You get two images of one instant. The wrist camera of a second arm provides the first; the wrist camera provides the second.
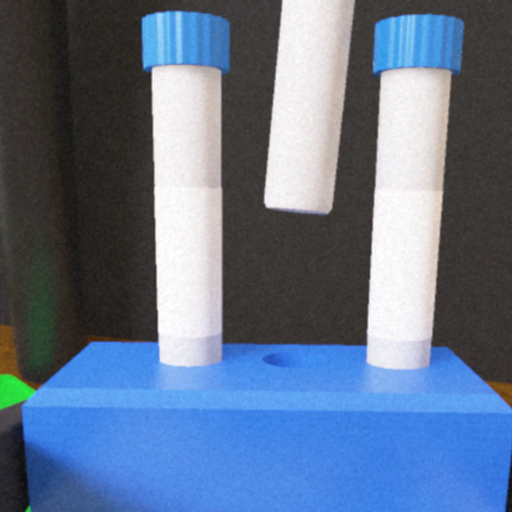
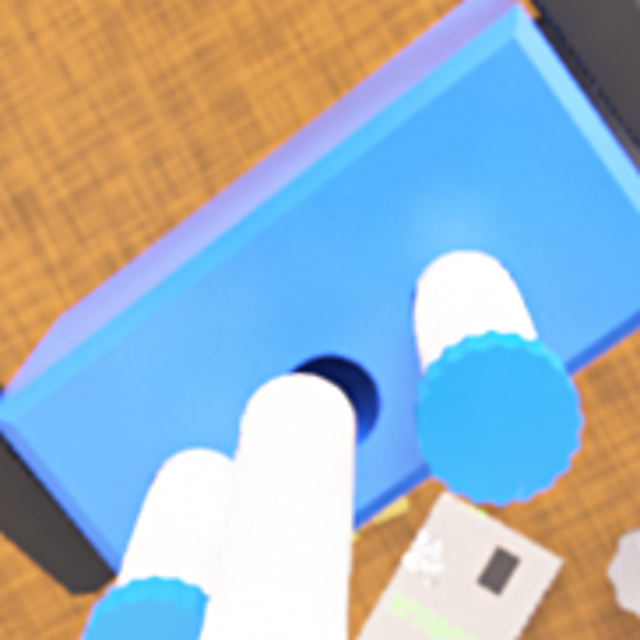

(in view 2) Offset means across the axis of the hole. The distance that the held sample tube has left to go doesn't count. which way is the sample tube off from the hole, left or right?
left
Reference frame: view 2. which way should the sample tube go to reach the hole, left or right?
right
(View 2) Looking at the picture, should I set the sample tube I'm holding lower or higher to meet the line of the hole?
lower
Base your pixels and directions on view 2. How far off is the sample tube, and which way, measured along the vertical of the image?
4.1 mm toward the top
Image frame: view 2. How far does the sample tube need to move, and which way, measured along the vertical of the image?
4.1 mm toward the bottom
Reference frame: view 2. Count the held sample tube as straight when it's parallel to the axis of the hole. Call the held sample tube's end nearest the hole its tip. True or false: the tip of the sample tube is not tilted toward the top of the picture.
False
